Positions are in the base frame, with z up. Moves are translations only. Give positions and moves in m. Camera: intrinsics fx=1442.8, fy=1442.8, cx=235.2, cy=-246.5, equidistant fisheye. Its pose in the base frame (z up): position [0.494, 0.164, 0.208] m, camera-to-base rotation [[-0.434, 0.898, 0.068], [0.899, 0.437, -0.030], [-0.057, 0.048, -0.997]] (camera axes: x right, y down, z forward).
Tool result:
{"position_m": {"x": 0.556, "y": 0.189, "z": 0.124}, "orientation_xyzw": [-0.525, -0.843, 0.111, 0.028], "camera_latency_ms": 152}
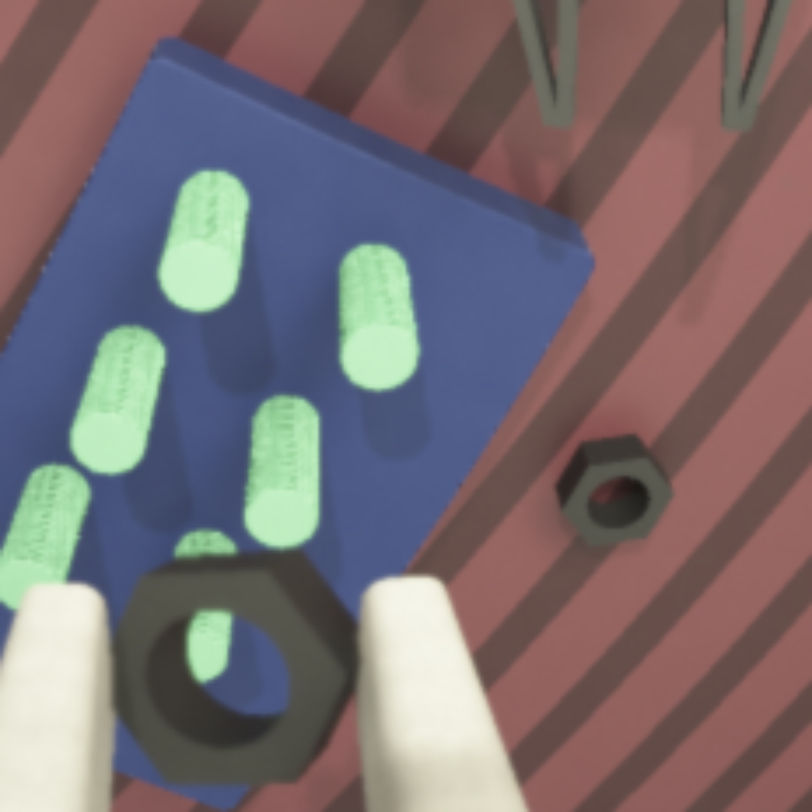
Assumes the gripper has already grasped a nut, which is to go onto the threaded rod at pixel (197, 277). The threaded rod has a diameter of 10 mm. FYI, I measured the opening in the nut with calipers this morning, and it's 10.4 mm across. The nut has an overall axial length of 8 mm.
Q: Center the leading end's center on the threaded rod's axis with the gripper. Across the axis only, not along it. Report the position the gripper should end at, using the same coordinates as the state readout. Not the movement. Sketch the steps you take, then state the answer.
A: Now at {"x": 0.556, "y": 0.189, "z": 0.124}
Move by {"x": 0.007, "y": -0.008, "z": 0.000}
x: 0.556 + 0.007 = 0.563
y: 0.189 - 0.008 = 0.181
z: 0.124 + 0.000 = 0.124
So: {"x": 0.563, "y": 0.181, "z": 0.124}
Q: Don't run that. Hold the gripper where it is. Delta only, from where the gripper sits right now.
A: {"x": 0.000, "y": 0.000, "z": 0.000}
